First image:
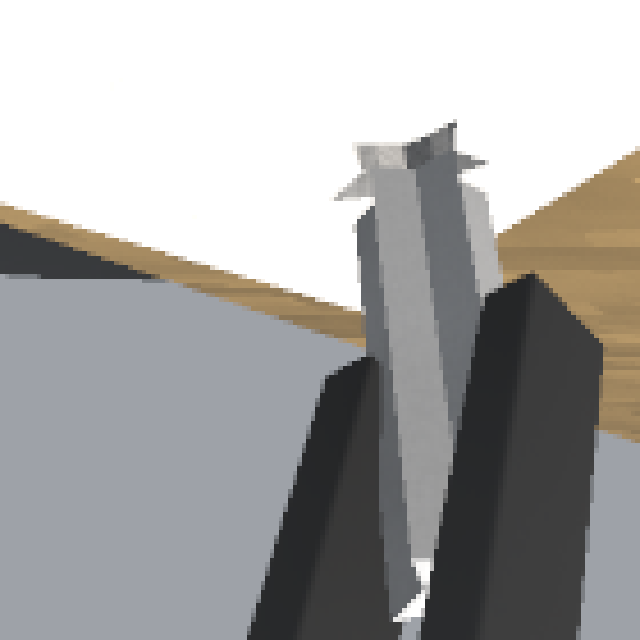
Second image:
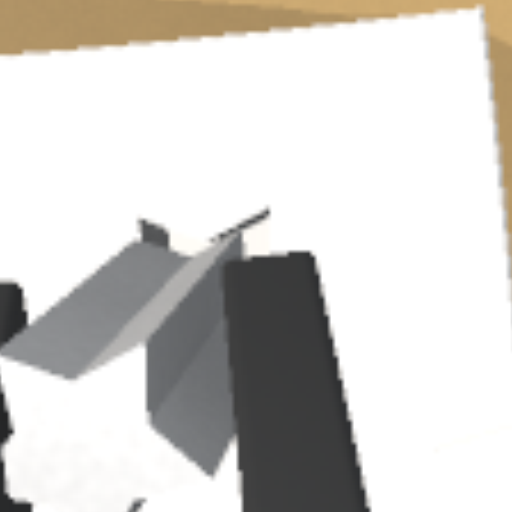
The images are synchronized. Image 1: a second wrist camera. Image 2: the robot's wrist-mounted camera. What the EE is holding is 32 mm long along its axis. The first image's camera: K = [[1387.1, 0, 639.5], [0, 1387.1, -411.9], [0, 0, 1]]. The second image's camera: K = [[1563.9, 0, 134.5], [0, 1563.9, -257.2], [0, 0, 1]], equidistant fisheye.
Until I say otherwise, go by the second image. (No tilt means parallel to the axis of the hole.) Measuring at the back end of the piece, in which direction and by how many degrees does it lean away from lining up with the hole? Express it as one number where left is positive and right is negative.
+4°
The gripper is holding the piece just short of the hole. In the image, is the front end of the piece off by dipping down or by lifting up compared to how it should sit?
up
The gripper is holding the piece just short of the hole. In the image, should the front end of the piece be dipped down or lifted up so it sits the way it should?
down
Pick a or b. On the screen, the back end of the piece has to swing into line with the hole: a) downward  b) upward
b
